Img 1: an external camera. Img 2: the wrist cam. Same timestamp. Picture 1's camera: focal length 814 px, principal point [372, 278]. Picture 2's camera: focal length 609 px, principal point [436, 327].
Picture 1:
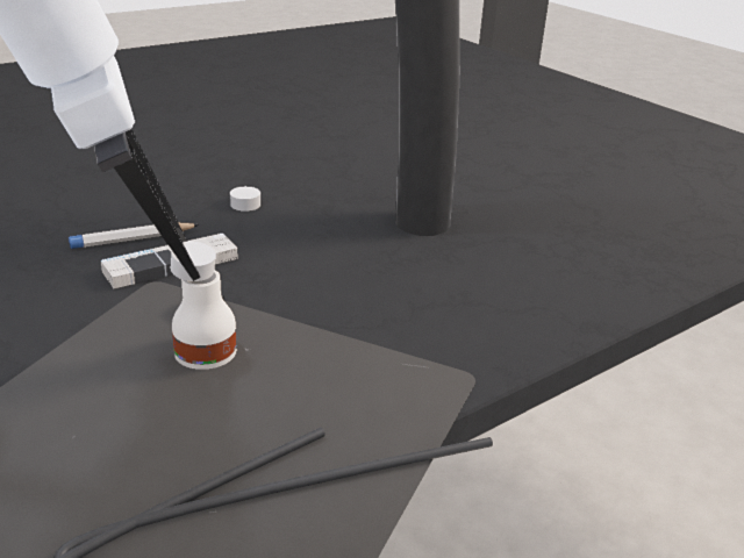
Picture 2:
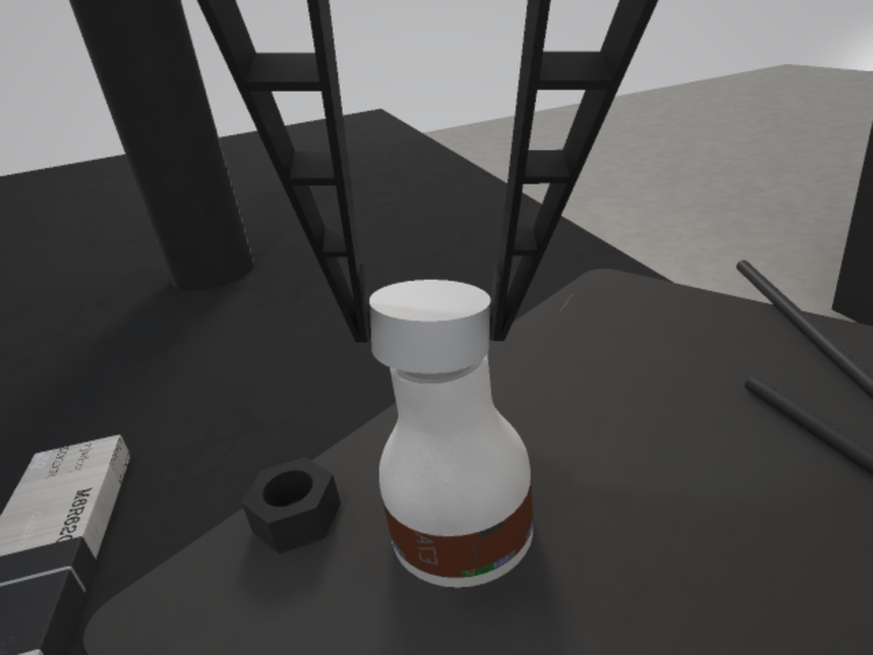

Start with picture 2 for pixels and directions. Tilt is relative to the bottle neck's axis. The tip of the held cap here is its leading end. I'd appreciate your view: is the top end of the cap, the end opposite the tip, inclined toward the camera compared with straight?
No

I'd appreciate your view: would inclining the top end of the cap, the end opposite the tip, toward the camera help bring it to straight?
Yes

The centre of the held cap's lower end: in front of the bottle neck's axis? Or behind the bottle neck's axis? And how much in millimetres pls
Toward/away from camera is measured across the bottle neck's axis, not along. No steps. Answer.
5.0 mm in front

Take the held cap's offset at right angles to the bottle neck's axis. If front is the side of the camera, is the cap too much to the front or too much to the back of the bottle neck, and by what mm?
Too much to the front, 5.0 mm.

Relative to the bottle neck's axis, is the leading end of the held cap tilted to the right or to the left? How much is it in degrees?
7 degrees left

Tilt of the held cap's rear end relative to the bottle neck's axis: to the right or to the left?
Right

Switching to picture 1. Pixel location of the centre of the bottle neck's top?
[200, 276]

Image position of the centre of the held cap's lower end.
[192, 269]

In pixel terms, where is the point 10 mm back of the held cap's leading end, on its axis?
[193, 257]

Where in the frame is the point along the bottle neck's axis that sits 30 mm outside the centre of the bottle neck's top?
[198, 237]

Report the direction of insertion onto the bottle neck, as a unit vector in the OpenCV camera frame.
[-0.05, 0.86, 0.50]

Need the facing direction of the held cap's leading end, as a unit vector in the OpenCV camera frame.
[-0.20, 0.81, 0.55]

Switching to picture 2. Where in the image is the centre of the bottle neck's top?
[437, 356]

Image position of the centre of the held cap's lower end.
[430, 347]

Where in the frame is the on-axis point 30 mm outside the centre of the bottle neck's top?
[422, 250]

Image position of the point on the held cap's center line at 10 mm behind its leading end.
[430, 310]

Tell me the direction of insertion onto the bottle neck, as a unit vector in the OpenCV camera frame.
[0.12, 0.87, 0.48]

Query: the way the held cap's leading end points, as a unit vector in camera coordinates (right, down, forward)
[0.00, 0.92, 0.38]

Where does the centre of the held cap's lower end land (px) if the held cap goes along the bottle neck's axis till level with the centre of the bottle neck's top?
[433, 367]

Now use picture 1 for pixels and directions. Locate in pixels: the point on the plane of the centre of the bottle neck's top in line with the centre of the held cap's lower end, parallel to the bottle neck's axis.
[192, 276]

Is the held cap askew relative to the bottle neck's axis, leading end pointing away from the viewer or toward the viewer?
Away
